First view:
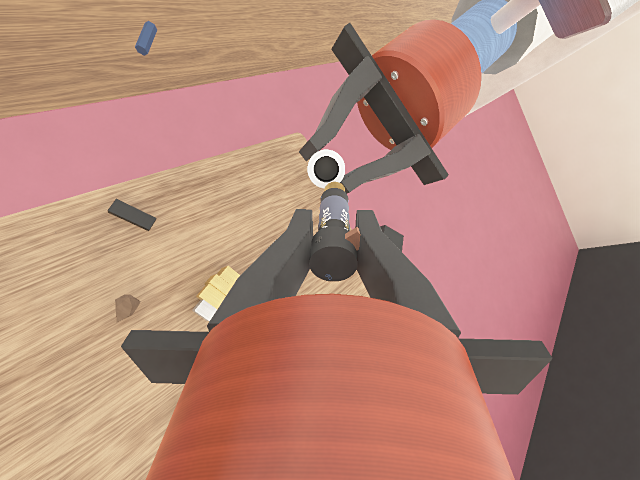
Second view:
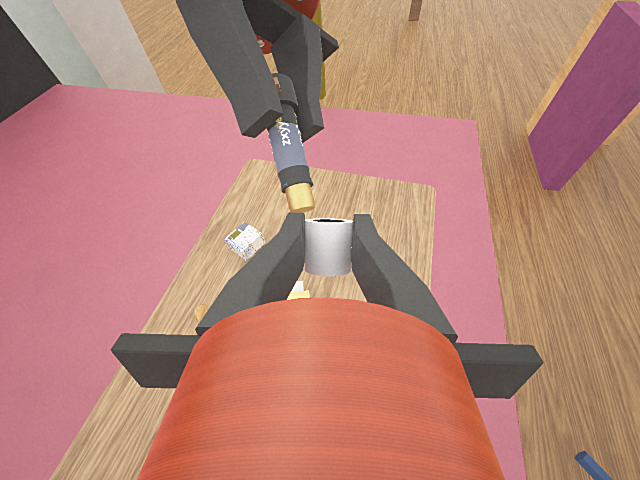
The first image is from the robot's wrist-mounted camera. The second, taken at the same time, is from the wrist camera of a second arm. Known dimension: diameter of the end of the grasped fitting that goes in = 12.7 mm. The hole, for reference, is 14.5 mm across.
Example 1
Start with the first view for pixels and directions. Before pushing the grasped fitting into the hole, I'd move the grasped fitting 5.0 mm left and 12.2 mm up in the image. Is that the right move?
No. Swing the grasped fitting's back end 21.6 degrees up in the image, pivoting on its tip. Then make that move, and push it straight in.
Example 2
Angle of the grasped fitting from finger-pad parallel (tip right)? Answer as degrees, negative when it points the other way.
0.0
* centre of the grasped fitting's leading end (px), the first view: [334, 190]
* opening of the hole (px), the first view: [326, 169]
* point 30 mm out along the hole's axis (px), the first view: [326, 172]
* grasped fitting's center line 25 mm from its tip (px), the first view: [334, 213]
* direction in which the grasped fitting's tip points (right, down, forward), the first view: [0.03, -0.63, 0.78]
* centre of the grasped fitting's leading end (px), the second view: [303, 210]
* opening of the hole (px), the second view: [328, 220]
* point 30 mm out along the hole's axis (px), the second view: [330, 155]
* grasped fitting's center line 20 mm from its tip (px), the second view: [293, 171]
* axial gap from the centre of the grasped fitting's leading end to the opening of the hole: 4.4 mm
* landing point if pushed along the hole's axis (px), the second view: [303, 219]
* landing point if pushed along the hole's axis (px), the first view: [334, 189]
